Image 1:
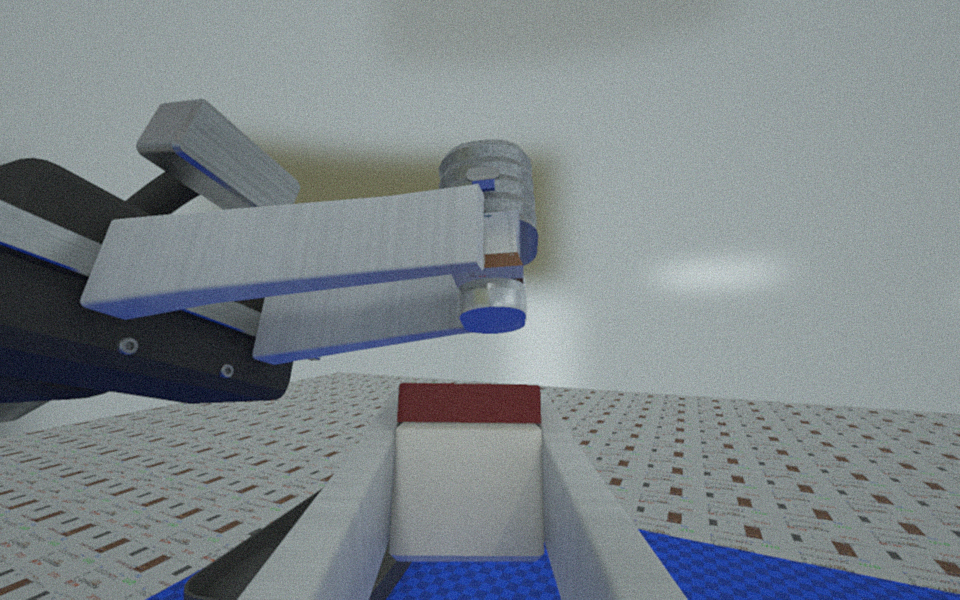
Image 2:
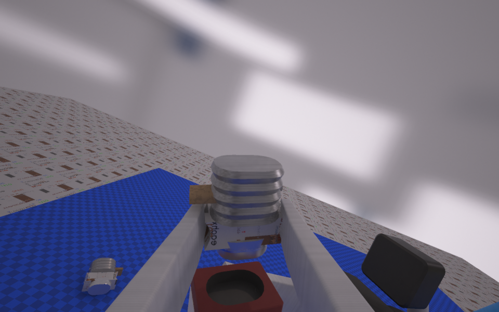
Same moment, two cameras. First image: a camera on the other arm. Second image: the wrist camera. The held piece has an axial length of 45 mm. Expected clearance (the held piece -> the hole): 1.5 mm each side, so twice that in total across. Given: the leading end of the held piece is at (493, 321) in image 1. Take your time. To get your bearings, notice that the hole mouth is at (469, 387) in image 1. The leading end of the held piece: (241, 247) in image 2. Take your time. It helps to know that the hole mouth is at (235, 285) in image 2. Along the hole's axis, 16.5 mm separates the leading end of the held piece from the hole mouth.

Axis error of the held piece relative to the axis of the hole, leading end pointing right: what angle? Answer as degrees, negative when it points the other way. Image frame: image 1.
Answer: 2.8
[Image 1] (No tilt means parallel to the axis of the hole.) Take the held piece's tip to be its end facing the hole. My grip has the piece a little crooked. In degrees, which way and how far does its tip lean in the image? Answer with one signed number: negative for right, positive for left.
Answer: -2.8°
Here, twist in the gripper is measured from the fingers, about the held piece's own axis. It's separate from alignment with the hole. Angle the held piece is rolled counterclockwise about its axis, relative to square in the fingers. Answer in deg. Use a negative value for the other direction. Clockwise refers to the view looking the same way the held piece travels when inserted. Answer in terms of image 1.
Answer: 12.3
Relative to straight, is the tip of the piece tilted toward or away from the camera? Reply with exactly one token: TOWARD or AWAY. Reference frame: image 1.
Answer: TOWARD
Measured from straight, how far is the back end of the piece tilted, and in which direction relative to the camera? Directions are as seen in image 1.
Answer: 5.6°, away from the camera
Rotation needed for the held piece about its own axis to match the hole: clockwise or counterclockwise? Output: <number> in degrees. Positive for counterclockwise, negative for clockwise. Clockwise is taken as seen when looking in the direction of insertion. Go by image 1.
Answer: 7.2
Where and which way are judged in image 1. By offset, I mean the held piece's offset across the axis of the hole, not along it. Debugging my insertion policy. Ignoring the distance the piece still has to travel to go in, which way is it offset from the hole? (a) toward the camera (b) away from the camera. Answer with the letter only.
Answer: a
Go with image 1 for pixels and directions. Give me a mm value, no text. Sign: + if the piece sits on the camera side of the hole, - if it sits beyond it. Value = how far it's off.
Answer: 2.2
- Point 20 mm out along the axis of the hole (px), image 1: (470, 310)
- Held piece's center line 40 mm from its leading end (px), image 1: (486, 189)
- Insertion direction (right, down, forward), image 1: [-0.01, 0.97, -0.24]
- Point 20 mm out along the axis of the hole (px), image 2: (241, 249)
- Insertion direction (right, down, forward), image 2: [-0.15, 0.97, 0.19]
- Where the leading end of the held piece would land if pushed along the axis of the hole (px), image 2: (236, 276)
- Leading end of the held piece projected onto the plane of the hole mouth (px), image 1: (493, 387)
